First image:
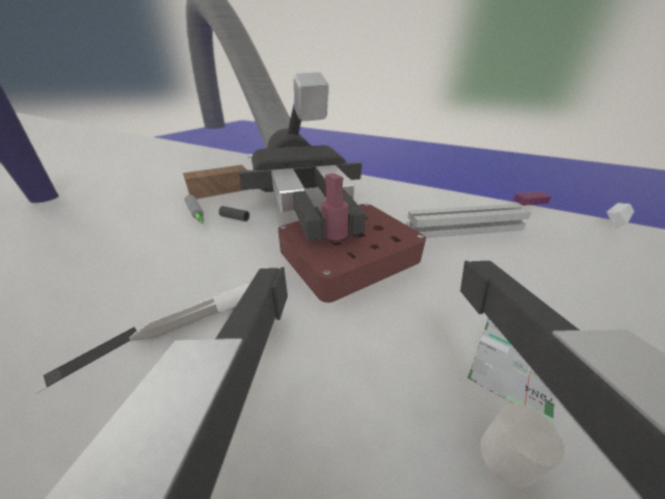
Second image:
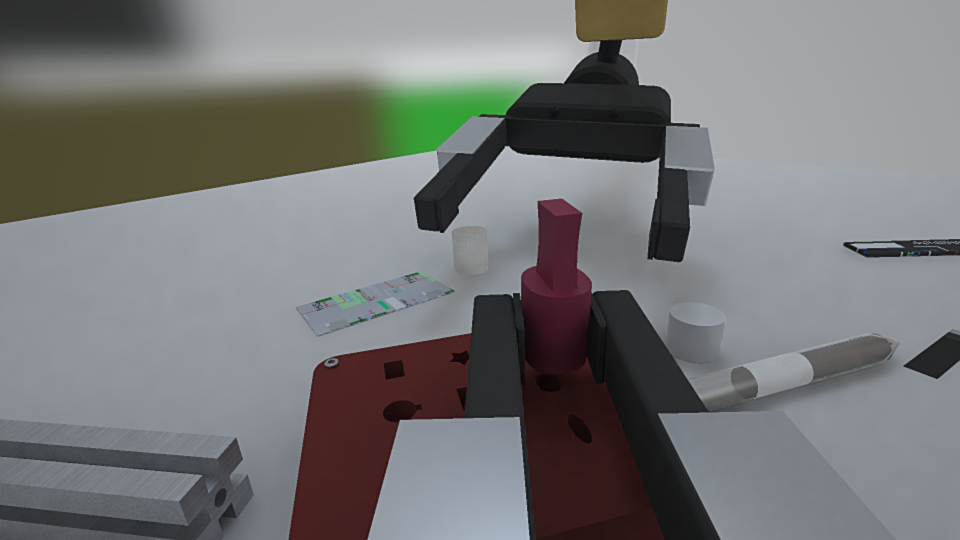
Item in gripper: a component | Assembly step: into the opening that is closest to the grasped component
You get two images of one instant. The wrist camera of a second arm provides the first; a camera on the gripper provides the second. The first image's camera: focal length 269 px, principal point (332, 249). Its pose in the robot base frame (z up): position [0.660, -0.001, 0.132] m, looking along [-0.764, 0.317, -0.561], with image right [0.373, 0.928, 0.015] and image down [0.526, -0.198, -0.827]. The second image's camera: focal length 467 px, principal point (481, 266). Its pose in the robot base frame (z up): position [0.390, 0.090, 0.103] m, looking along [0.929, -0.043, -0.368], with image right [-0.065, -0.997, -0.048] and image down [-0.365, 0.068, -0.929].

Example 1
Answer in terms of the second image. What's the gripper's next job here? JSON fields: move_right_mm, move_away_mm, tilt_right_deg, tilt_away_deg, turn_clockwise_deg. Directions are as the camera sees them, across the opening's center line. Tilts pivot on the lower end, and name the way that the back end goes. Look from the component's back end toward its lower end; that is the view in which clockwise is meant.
{"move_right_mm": -1.0, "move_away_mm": -2.2, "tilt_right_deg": -1, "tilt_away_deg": 3, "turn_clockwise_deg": -1}
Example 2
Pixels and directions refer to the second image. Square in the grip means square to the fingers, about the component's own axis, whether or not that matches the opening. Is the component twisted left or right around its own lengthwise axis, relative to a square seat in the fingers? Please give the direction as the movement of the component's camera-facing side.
right
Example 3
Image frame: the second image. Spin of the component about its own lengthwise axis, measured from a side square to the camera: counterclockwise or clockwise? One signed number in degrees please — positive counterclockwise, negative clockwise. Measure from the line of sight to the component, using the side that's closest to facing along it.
23
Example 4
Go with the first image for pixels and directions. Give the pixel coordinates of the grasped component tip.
(335, 240)
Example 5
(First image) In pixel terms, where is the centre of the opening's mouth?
(335, 242)
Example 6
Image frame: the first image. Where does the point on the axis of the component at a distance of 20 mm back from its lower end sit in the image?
(334, 216)
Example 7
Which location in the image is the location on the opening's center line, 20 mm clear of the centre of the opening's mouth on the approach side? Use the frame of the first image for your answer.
(336, 218)
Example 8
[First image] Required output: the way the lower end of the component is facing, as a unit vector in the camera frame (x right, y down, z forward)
[0.02, 0.86, 0.52]
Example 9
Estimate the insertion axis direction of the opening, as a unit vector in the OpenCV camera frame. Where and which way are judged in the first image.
[-0.02, 0.83, 0.56]
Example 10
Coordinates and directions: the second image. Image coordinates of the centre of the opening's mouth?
(548, 381)
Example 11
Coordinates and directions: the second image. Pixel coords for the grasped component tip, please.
(552, 369)
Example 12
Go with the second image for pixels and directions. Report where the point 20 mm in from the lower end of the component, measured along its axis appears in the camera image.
(554, 309)
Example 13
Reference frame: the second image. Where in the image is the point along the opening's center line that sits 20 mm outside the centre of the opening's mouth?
(549, 319)
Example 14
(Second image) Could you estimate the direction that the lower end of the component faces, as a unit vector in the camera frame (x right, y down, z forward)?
[0.03, 0.90, 0.42]
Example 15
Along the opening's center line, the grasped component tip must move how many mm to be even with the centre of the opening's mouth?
2.6 mm
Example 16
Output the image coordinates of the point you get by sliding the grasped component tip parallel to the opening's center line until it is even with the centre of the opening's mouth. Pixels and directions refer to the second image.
(552, 377)
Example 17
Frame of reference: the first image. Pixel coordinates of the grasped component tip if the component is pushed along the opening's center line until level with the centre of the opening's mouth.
(335, 243)
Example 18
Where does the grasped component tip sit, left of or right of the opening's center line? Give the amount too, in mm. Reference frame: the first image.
left, 0.5 mm
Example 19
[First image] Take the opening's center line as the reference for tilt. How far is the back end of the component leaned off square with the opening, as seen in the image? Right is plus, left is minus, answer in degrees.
-2°
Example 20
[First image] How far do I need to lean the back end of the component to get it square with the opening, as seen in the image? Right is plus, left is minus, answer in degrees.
2°
